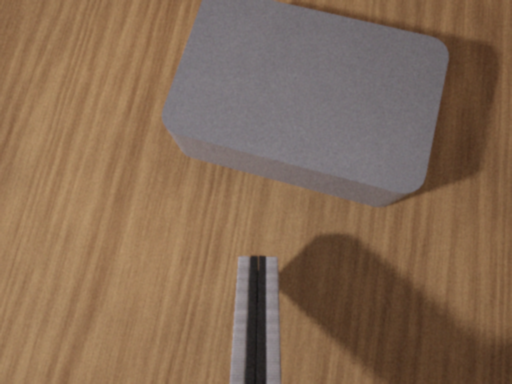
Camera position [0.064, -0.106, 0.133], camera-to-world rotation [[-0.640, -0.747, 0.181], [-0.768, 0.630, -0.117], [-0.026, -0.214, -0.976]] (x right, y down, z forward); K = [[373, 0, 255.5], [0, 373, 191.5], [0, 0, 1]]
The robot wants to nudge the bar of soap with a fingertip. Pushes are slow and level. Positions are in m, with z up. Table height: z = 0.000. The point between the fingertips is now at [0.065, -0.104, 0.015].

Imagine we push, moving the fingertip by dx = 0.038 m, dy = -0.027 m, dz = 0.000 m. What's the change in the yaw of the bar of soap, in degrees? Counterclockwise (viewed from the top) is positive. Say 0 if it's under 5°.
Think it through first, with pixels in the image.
The push goes from [258, 272] to [247, 131].
In the image, it goes mostly up.
The center of mass is at [302, 101]. Projected to the push's height, it's at [303, 97].
The push's line passes left of the center of mass.
Pushing up, left of the center of mass, turns it clockwise.
Answer: -16
